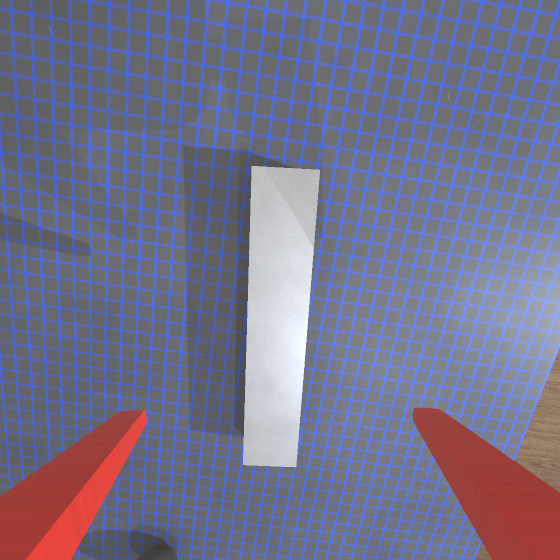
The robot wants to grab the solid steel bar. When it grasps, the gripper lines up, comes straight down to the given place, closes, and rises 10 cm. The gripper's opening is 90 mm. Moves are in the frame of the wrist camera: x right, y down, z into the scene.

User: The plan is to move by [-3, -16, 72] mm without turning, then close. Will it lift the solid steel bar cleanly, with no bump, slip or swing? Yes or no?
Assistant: Yes

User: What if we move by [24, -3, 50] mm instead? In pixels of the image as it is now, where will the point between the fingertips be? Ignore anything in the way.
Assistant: [327, 363]

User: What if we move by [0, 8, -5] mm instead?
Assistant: [279, 447]
